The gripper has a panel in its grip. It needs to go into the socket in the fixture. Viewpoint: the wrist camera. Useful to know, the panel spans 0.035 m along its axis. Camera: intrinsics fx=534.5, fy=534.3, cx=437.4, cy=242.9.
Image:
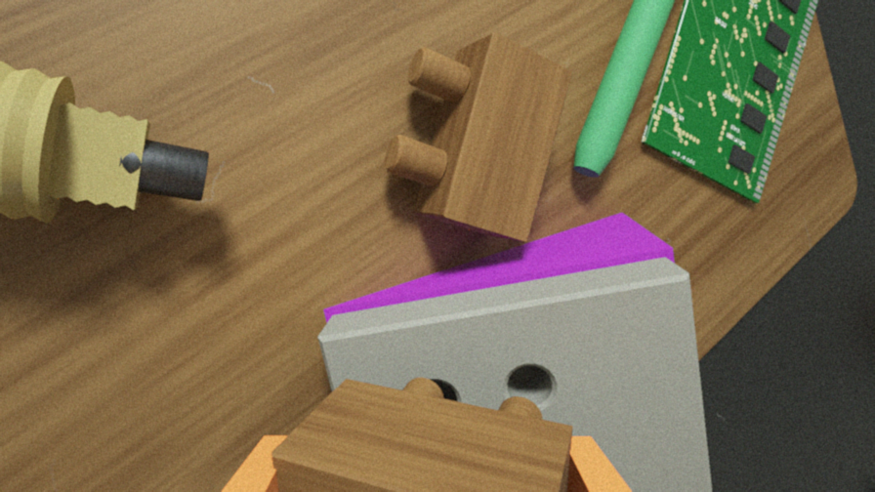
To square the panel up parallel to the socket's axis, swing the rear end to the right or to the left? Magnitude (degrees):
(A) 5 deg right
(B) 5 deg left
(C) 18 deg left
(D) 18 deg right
D

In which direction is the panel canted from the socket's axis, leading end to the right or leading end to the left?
right

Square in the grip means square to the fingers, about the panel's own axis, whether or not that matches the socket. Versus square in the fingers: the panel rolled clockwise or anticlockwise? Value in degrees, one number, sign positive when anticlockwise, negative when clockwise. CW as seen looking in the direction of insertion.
1

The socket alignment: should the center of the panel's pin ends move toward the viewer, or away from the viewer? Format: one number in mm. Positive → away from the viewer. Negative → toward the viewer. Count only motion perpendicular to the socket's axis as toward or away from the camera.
0

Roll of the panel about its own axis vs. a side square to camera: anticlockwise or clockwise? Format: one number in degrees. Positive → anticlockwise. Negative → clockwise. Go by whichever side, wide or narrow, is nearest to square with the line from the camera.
23

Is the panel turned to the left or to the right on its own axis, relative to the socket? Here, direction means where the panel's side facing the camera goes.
right

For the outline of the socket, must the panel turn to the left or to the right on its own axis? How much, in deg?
12 deg left

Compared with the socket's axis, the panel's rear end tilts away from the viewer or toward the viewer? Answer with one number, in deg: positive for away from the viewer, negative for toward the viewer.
3

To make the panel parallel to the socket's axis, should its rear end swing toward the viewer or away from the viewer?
toward
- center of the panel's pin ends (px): [471, 404]
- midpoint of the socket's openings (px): [482, 395]
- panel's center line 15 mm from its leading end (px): [445, 451]
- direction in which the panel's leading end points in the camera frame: [0.35, -0.27, 0.90]
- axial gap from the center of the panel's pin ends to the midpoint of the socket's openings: 4 mm
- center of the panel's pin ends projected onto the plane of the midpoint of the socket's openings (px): [471, 393]
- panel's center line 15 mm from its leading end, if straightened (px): [472, 449]
